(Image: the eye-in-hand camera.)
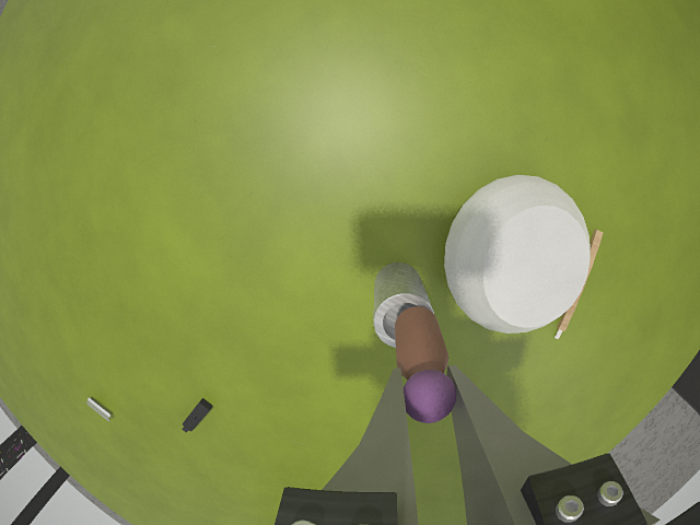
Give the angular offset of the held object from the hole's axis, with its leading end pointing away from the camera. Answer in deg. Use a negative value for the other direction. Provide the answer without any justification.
-1
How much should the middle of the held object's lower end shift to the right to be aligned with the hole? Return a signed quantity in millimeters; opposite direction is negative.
-4.2
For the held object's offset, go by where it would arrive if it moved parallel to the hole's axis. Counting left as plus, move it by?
4.2 mm
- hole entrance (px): (404, 322)
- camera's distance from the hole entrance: 12.4 cm
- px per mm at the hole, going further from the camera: 2.3
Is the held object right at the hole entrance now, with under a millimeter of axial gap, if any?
no
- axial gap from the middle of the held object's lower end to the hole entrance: 2.8 mm
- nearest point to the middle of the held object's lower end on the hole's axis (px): (405, 325)
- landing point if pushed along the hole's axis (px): (415, 322)
